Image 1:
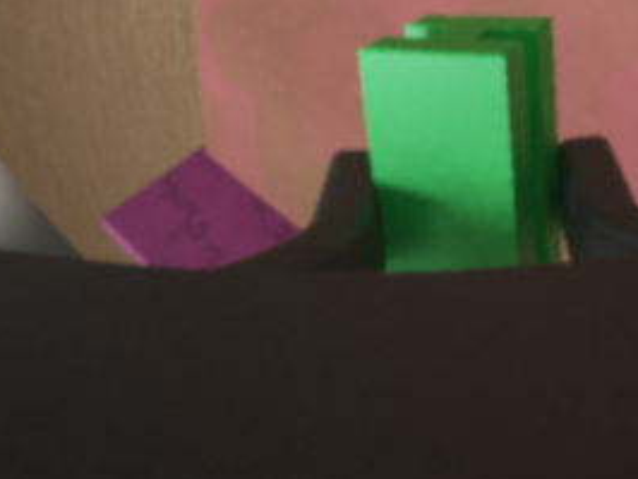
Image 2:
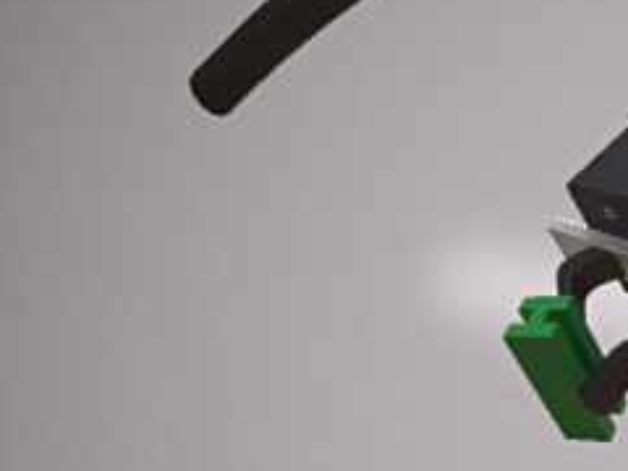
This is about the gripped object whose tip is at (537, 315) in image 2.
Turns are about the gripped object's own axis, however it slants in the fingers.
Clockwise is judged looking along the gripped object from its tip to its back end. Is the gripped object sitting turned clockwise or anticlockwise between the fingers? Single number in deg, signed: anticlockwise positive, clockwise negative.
24
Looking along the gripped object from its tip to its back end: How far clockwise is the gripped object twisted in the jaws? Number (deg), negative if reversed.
-24
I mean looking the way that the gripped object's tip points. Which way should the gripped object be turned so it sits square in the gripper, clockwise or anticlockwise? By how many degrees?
24 deg anticlockwise
